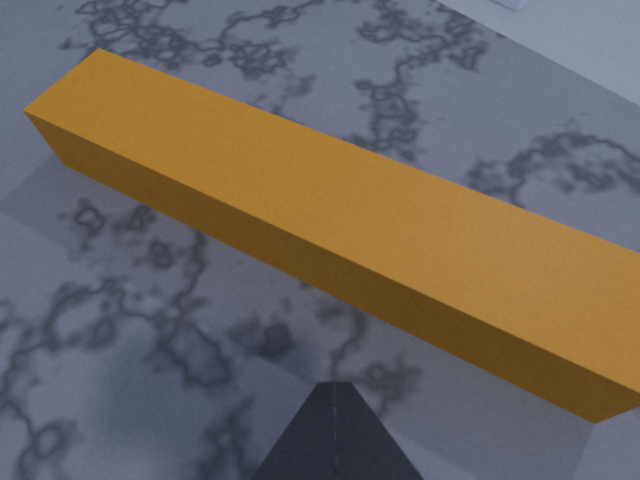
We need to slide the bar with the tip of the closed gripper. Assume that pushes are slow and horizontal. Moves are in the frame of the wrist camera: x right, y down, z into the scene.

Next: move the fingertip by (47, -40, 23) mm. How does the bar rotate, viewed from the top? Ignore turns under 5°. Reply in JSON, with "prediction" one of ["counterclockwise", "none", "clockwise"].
{"prediction": "counterclockwise"}

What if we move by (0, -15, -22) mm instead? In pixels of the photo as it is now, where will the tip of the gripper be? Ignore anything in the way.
(337, 377)
